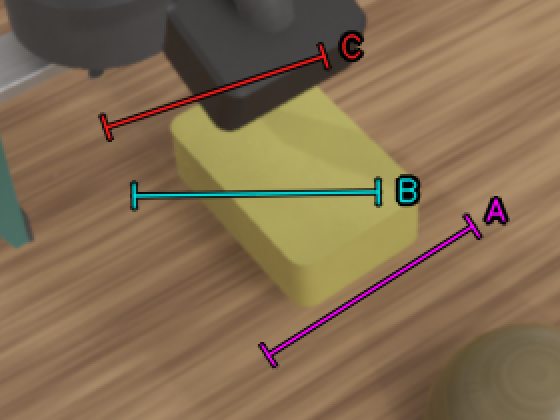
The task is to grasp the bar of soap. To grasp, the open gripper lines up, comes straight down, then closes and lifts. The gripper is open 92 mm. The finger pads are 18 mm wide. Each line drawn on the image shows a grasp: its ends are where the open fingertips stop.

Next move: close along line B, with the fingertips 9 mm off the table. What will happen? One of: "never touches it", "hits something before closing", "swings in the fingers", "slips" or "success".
hits something before closing
